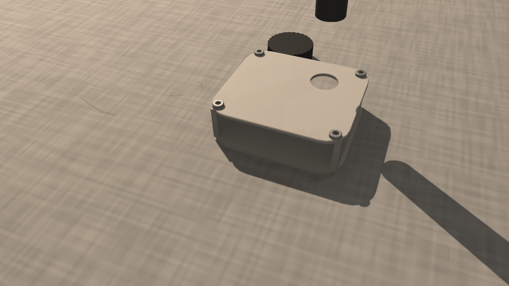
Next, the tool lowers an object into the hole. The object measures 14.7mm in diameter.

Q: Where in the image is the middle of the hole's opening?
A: (324, 81)
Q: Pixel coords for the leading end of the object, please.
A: (330, 14)
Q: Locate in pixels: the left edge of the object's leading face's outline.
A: (315, 14)
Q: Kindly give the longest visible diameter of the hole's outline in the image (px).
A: 28 px
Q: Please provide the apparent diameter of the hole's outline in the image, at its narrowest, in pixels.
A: 16 px
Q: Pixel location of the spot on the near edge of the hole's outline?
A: (323, 89)
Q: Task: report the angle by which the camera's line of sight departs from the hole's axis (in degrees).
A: 56°
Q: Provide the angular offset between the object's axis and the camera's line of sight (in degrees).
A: 64°
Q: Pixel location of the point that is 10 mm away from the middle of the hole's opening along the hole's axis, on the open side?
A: (326, 65)
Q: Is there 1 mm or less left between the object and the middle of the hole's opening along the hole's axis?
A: No
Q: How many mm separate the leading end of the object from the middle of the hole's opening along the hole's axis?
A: 36 mm
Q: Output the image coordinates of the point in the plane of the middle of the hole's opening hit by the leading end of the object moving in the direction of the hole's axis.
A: (323, 77)
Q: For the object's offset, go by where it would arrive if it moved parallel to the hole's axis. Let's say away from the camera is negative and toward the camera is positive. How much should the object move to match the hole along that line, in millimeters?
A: +3 mm
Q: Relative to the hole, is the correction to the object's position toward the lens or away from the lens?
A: Toward the lens
